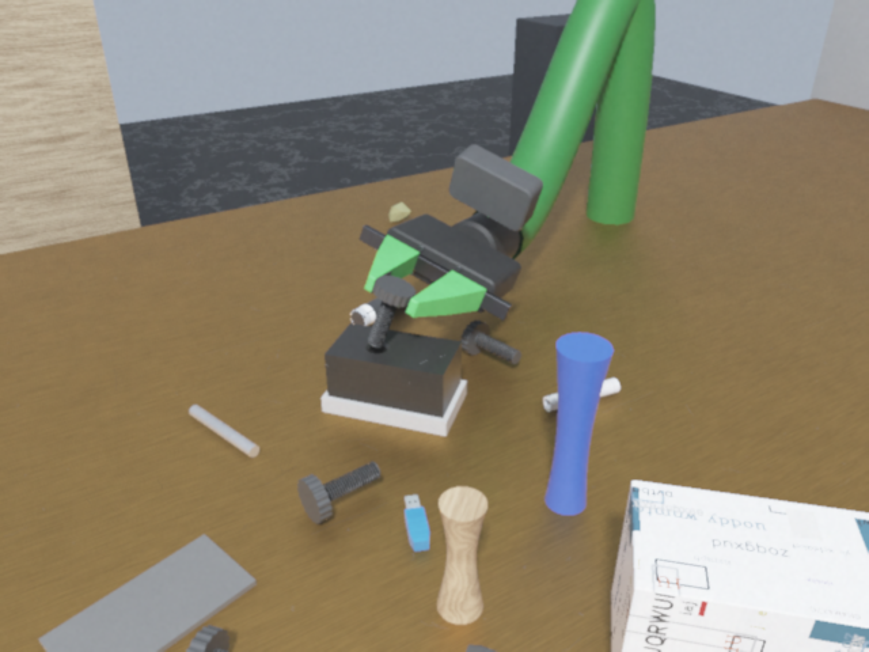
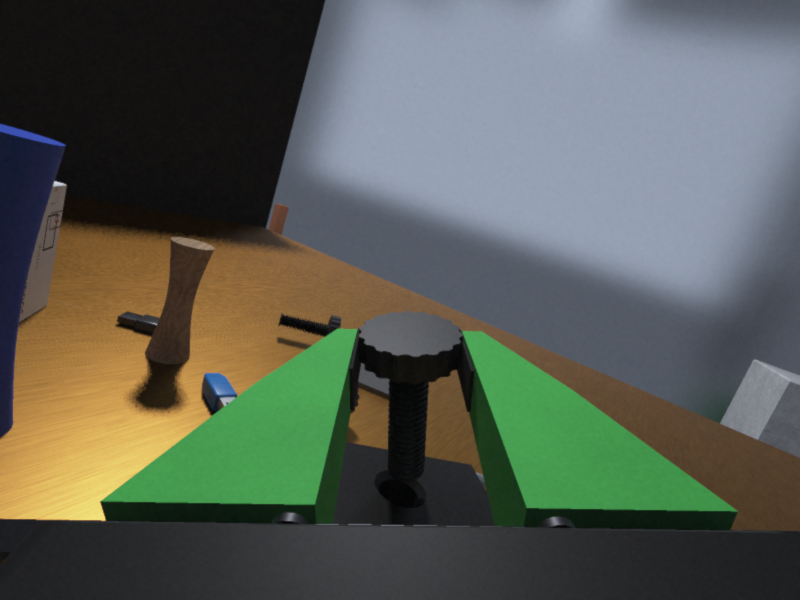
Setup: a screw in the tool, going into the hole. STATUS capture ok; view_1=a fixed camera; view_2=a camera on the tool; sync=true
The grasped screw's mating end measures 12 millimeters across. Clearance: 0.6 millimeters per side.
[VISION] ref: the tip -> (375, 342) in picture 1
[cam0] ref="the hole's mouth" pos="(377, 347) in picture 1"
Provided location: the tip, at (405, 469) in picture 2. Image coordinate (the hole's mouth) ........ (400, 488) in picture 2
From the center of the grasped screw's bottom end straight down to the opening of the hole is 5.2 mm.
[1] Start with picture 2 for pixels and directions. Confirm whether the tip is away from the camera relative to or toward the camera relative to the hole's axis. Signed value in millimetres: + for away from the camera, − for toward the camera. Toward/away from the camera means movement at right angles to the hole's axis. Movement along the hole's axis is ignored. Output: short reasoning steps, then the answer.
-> Picture 2: tip at (405, 469), hole at (400, 488)
Picture 1: tip at (375, 342), hole at (377, 347)
Let g be the gap along the axis, d the offset away from picture 2's camera, and s the offset to the right in picture 2
s ≈ -0.5 mm
In picture 2 it looks 5.8 mm out along the axis: 0.83 g + 0.55 d = 5.8
In picture 1 it looks 3.3 mm out along the axis: 0.85 g - 0.36 d + 0.38 s = 3.3
Solving: g = 5.2 mm, d = 2.7 mm
Answer: 2.7

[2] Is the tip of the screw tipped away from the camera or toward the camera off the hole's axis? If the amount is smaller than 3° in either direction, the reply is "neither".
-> Away

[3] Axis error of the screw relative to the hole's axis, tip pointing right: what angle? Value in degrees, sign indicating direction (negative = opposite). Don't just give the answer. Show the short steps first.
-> Tip at (405, 469)
30 mm back along its center line: (408, 388)
If it were straight, that would be at (437, 385)
The difference has a component of 24.8 px left
At about 3.38 px/mm, that's 24.8 / 3.38 = 7.3 mm
Its tail end leans asin(7.3 / 30) = 14° that way, so its tip points right
Answer: 14
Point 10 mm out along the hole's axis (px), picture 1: (377, 335)
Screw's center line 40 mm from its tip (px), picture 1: (392, 296)
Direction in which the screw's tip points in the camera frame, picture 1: [-0.33, 0.82, 0.47]
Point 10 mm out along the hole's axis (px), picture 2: (410, 460)
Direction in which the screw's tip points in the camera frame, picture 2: [-0.02, 0.93, 0.36]
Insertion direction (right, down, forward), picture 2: [-0.31, 0.93, 0.20]
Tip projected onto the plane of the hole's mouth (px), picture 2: (400, 482)
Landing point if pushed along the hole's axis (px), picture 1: (375, 349)
